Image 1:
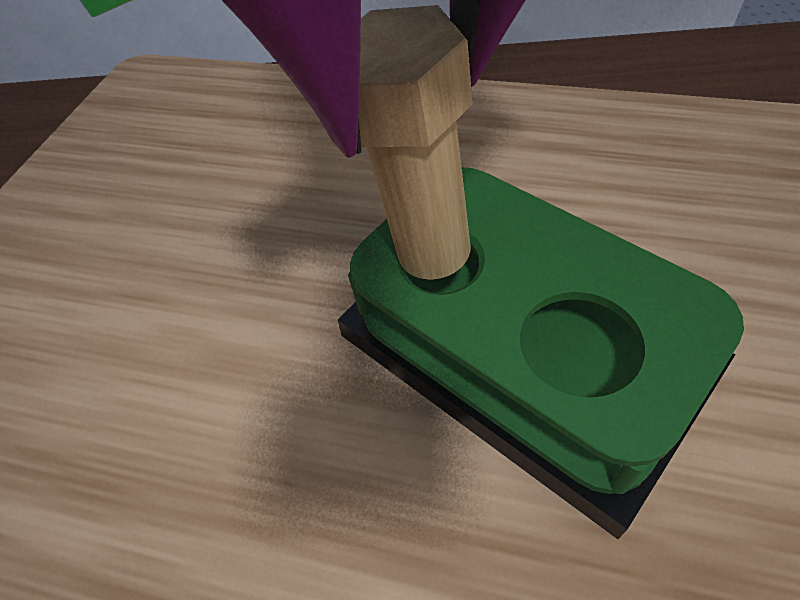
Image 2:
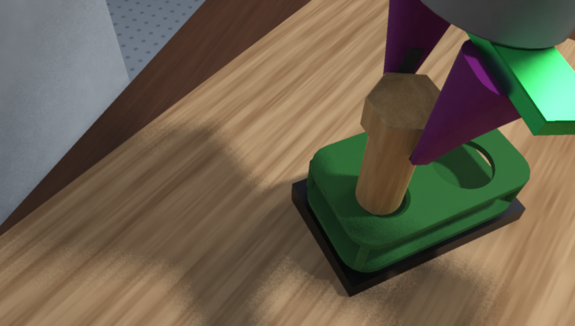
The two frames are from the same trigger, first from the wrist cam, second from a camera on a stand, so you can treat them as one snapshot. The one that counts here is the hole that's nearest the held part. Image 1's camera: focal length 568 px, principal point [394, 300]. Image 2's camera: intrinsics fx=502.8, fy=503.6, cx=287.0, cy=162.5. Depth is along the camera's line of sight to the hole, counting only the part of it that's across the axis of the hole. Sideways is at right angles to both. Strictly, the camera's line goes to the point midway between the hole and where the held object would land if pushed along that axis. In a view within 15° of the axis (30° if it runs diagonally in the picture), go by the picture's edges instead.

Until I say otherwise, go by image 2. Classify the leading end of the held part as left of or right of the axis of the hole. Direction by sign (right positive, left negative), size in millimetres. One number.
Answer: -2.3
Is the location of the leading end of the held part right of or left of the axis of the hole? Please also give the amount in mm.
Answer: left, 2.3 mm
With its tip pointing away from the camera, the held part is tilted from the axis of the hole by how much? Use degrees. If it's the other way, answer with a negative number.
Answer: 4
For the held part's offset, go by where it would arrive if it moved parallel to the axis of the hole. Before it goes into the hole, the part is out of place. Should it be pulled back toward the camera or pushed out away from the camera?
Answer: Pushed out
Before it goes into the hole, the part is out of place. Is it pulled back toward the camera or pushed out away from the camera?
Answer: Pulled back
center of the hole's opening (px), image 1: [441, 258]
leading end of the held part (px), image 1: [433, 249]
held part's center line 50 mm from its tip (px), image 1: [410, 135]
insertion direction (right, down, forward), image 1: [0.11, 0.55, 0.83]
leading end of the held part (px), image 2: [378, 193]
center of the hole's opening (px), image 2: [383, 194]
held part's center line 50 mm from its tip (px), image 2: [396, 139]
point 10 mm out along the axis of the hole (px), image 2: [386, 184]
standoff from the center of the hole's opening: 2.5 mm
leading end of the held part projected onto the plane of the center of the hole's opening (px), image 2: [377, 196]
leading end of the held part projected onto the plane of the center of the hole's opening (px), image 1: [434, 254]
